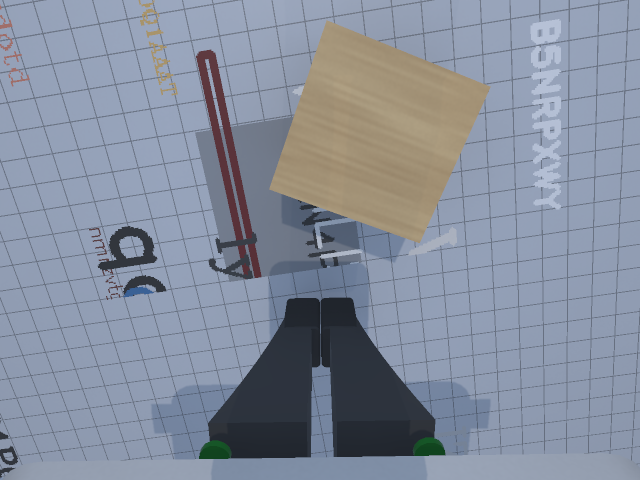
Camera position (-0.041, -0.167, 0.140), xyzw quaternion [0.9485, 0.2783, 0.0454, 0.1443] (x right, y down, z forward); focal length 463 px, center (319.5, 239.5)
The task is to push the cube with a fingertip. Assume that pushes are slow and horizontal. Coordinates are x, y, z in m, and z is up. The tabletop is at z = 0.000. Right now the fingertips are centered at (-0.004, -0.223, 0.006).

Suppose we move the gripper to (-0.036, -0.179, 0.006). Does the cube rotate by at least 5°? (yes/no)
yes

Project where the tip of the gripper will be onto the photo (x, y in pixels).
(307, 142)

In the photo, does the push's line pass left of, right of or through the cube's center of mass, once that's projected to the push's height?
Left of it

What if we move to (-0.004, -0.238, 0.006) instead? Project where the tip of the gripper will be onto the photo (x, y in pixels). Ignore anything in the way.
(295, 351)

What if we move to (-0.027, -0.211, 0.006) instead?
(279, 250)
